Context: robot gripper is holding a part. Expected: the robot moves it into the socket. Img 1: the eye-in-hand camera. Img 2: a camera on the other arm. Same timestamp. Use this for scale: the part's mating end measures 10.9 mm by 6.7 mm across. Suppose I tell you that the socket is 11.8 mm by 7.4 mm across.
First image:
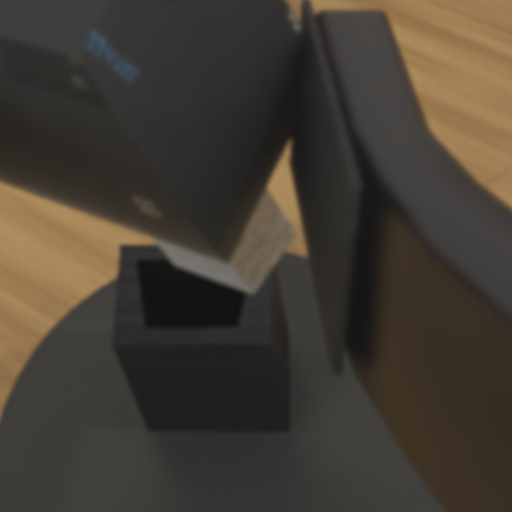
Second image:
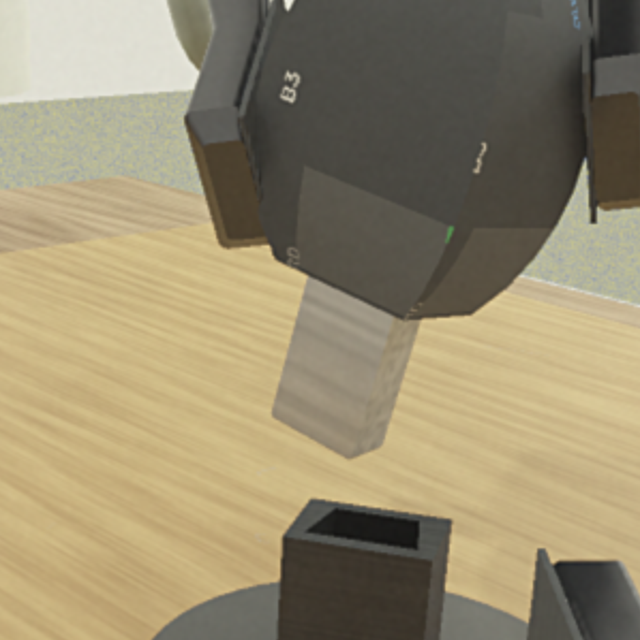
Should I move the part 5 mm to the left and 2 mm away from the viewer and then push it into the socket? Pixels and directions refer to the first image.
Not yet. Tilt the part's back end 12° to the right, pivoting on its tip. Turn it 26° anticlockwise, as seen from its back end. Then make that move, and slide it straight in.
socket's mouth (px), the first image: (192, 292)
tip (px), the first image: (230, 250)
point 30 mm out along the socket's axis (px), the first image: (143, 125)
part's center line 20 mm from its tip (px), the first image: (155, 146)
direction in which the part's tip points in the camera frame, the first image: [0.37, 0.54, 0.76]
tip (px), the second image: (330, 435)
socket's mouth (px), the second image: (368, 527)
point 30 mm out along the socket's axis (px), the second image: (392, 232)
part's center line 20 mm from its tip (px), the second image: (386, 241)
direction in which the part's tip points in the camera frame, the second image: [-0.24, 0.87, 0.44]
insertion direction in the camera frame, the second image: [-0.03, 0.90, 0.44]
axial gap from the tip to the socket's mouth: 9 mm
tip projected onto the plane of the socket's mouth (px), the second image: (324, 519)
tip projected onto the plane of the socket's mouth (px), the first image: (241, 295)

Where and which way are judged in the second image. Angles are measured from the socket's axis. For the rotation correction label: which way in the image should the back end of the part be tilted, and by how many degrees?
Left, 12°

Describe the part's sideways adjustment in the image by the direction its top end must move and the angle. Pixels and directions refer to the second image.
Left, 12°
